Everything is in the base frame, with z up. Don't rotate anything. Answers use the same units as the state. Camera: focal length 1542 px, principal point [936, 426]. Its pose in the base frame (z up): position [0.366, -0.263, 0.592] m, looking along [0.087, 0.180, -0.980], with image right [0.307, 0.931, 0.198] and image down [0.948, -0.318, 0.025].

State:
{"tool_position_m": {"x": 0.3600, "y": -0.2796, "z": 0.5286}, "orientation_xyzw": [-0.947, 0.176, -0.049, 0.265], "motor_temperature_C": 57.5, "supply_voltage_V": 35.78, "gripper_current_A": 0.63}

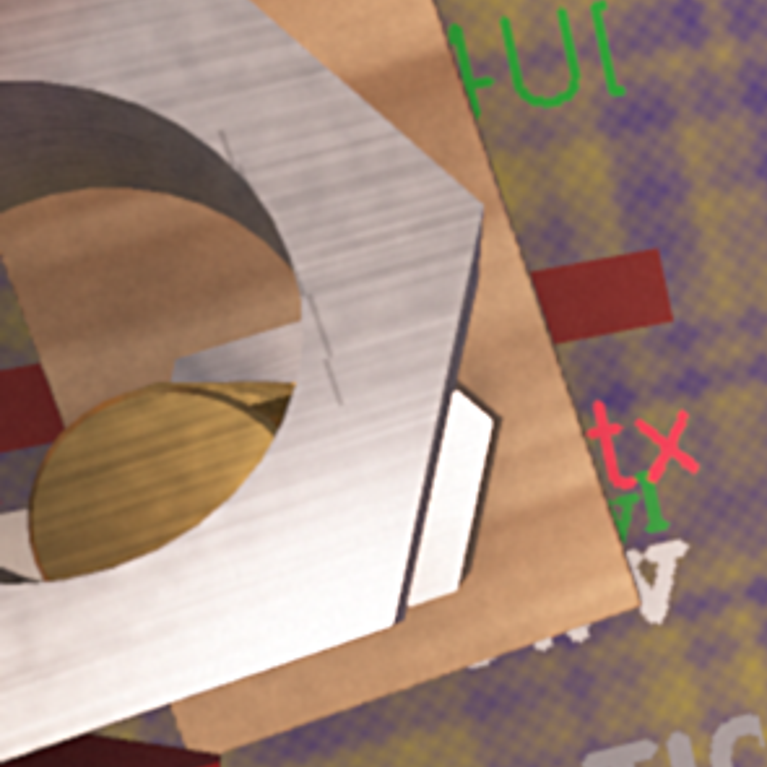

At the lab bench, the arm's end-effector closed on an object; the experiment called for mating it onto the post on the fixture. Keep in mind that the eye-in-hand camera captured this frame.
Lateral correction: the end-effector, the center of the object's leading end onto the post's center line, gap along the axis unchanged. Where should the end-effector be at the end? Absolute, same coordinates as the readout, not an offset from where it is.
{"x": 0.3656, "y": -0.2869, "z": 0.5286}
